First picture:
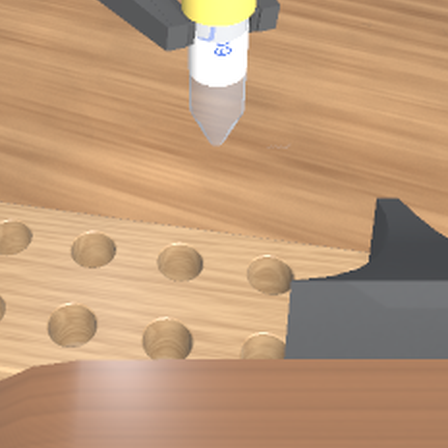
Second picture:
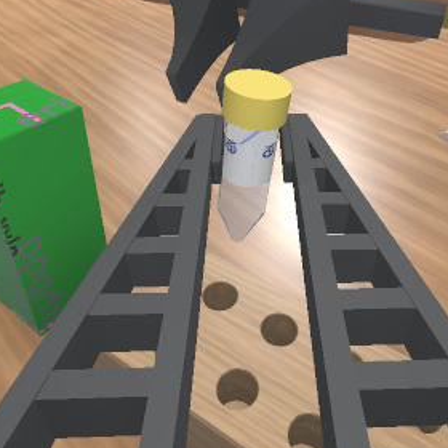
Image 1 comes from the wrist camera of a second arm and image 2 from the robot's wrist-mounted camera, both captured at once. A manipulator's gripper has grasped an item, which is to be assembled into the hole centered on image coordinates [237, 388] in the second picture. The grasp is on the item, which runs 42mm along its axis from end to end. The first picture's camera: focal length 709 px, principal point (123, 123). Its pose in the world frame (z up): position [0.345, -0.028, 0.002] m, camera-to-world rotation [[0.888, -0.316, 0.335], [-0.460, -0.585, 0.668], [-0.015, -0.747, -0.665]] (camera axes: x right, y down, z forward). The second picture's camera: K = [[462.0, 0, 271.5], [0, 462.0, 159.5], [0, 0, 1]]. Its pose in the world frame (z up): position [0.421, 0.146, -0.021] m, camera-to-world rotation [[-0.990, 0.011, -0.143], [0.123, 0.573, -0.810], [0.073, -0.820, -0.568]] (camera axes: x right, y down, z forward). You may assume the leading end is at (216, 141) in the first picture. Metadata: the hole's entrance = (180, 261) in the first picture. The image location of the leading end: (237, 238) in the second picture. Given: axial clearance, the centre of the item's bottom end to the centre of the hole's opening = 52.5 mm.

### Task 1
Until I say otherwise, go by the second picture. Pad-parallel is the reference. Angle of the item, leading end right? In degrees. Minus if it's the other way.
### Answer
-7
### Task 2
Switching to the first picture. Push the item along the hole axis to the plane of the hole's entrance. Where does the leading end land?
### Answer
(202, 285)
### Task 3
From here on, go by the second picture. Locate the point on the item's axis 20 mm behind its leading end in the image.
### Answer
(246, 174)
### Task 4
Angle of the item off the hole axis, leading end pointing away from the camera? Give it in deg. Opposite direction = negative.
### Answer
0
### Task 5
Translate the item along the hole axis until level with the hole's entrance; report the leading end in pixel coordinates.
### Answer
(232, 359)
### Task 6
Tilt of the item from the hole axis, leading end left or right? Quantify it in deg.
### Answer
4 degrees left
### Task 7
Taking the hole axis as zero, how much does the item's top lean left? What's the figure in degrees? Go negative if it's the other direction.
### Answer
-4
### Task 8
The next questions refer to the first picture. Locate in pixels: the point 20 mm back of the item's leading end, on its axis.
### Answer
(217, 70)
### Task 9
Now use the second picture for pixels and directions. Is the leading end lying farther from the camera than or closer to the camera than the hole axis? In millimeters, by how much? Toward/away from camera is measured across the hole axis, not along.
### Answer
9.3 mm farther
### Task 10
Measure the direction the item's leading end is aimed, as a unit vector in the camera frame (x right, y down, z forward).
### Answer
[-0.14, 0.82, 0.56]
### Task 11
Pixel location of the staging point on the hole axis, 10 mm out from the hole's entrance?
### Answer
(238, 369)
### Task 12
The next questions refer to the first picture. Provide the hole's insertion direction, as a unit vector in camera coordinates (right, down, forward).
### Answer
[0.02, 0.75, 0.66]
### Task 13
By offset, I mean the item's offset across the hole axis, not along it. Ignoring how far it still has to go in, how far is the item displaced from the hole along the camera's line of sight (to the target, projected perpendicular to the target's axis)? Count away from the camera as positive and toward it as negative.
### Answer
-7.1 mm
